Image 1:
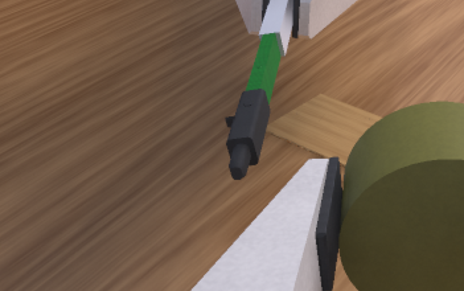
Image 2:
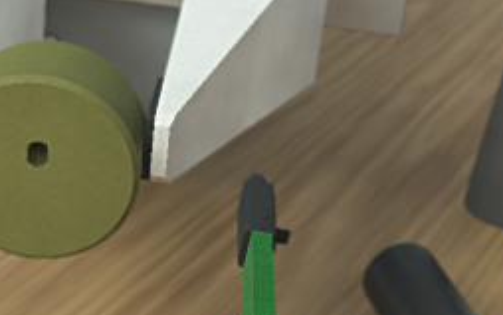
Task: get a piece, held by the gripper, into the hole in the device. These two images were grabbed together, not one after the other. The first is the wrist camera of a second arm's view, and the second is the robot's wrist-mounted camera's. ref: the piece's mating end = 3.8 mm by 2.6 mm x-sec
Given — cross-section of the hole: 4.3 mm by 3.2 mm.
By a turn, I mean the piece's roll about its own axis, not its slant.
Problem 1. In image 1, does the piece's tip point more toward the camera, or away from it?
Toward
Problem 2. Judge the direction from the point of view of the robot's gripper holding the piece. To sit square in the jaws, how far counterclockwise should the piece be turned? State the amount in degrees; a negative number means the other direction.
+14
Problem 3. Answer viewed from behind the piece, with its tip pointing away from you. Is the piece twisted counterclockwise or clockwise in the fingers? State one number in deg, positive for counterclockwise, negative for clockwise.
-14
